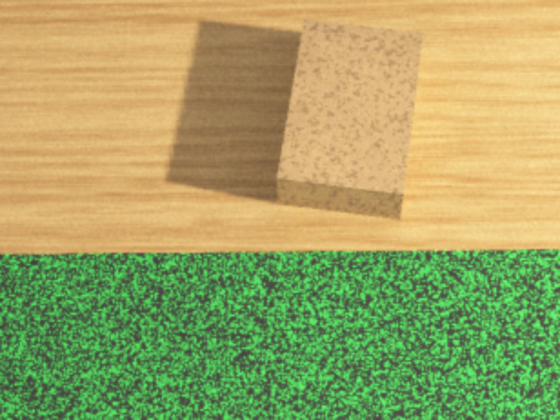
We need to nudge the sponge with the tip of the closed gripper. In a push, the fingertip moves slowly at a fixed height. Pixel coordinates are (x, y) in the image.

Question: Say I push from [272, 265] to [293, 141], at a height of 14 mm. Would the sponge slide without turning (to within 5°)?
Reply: No.
